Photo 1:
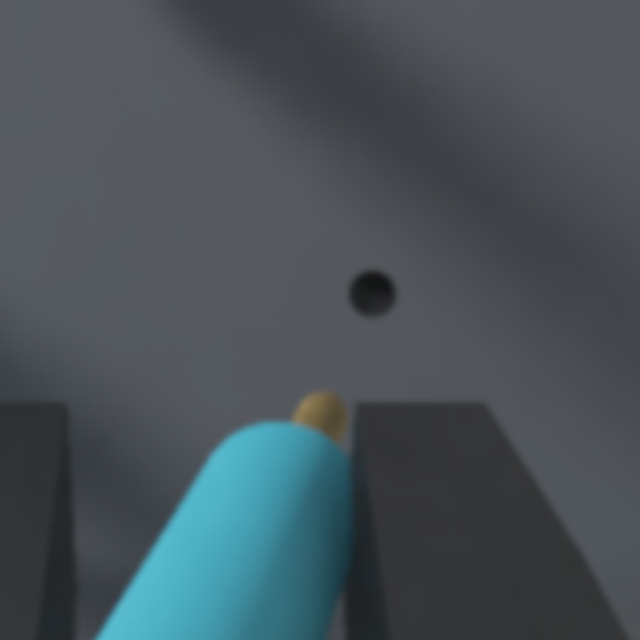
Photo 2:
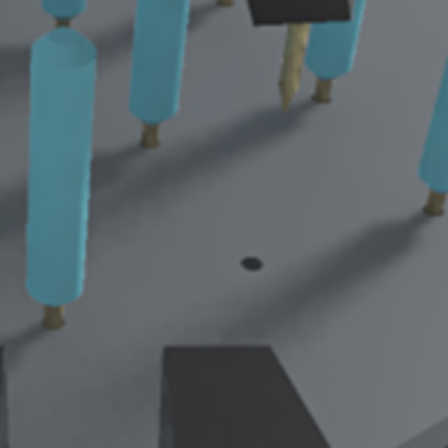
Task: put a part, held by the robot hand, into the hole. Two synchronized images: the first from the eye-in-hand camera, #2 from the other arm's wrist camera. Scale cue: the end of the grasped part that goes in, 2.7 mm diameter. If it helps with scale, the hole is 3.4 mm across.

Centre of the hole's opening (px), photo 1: (372, 294)
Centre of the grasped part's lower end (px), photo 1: (333, 395)
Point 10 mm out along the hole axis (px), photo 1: (354, 330)
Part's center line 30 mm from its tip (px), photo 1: (230, 611)
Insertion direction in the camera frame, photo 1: [0.20, -0.38, 0.90]
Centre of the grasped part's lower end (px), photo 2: (284, 111)
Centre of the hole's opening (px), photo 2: (252, 263)
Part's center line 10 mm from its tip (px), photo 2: (295, 45)
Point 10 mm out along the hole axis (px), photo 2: (261, 209)
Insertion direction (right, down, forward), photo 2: [-0.04, 0.66, 0.75]
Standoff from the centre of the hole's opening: 27.1 mm
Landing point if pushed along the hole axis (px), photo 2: (257, 268)
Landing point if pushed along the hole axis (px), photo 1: (386, 282)
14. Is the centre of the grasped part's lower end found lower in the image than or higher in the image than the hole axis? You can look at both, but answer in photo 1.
Higher
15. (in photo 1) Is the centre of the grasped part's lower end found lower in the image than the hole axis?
No
